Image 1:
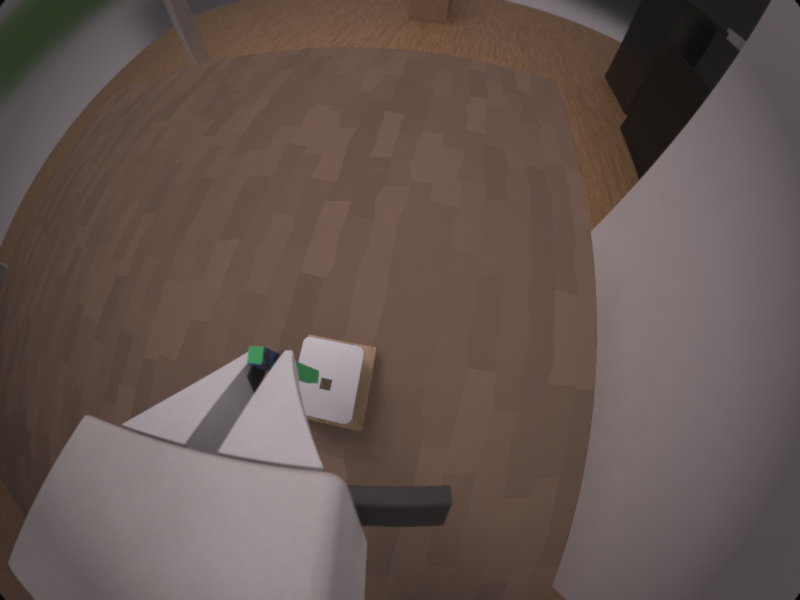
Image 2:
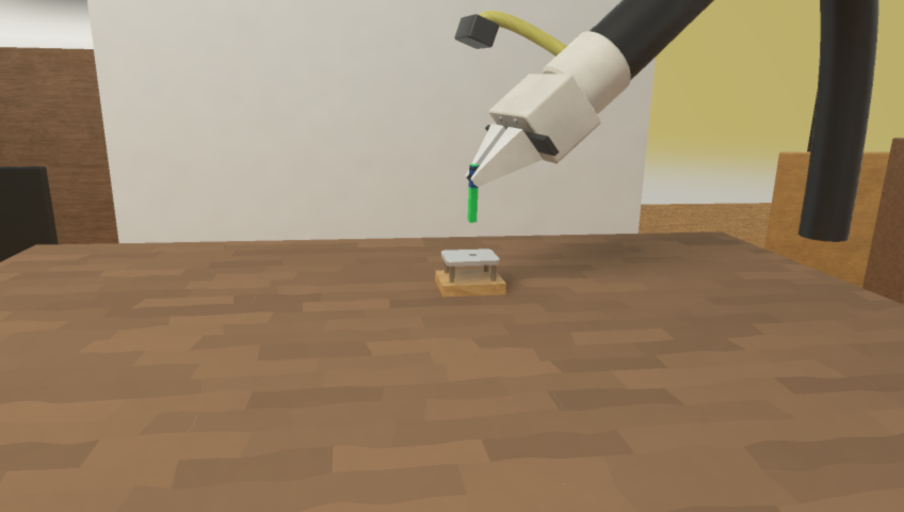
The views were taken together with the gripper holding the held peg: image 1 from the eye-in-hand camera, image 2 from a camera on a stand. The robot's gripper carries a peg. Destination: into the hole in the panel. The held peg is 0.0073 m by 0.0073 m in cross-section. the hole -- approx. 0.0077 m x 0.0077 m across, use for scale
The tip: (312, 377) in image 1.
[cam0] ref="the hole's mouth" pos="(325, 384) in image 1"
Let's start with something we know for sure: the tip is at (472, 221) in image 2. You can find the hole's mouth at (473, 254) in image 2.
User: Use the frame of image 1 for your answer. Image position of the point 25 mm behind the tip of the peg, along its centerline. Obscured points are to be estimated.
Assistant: (292, 369)
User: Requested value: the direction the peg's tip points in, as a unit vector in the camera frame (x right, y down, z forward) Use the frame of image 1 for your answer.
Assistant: [0.13, 0.37, 0.92]
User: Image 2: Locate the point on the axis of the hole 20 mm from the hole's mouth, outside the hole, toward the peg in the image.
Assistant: (473, 235)
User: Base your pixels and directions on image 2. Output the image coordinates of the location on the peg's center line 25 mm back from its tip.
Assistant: (473, 197)
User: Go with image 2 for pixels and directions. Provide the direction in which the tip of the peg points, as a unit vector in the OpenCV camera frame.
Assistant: [-0.02, 0.91, 0.41]
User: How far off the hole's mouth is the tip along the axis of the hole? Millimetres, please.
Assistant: 34.6 mm
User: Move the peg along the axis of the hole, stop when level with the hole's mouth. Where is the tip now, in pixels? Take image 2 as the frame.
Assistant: (471, 254)
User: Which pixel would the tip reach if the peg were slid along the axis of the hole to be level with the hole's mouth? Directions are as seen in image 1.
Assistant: (326, 381)
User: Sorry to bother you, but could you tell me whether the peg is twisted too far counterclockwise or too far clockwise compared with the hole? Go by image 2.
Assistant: Counterclockwise
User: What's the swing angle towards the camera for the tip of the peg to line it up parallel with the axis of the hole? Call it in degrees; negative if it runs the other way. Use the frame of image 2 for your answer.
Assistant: 8.7
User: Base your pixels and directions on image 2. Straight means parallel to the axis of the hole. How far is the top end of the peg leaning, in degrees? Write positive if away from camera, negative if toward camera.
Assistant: -8.7°
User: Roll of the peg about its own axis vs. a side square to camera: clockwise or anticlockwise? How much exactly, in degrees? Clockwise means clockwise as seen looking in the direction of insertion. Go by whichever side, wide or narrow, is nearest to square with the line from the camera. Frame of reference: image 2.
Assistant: Unclear from this view: probably between 17.0 degrees clockwise and 51.0 degrees anticlockwise. A closer look or another angle would help.
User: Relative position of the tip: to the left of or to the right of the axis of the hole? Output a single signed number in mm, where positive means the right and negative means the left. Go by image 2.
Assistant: -1.8
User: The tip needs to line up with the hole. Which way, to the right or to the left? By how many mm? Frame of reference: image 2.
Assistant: Right, 1.8 mm
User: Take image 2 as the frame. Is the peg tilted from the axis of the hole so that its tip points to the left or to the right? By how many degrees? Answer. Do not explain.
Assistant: Left, 0.8 degrees
